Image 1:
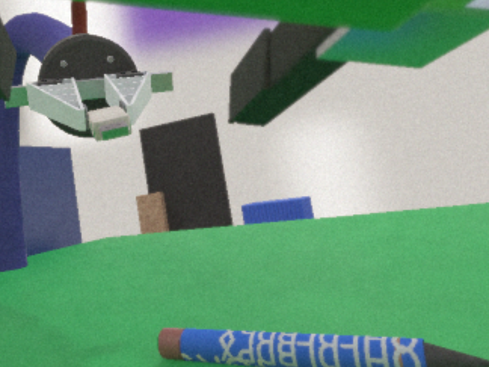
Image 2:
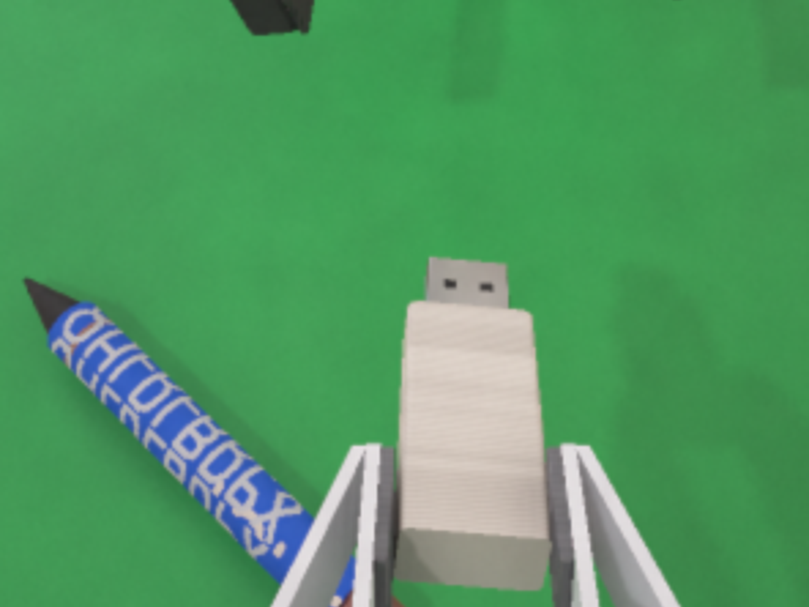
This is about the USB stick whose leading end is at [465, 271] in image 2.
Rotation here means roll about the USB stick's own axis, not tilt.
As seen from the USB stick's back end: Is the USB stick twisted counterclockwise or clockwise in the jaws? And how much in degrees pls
Clockwise, 6.5 degrees
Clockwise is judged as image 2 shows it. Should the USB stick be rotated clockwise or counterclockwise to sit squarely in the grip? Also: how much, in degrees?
Counterclockwise, 6.5 degrees
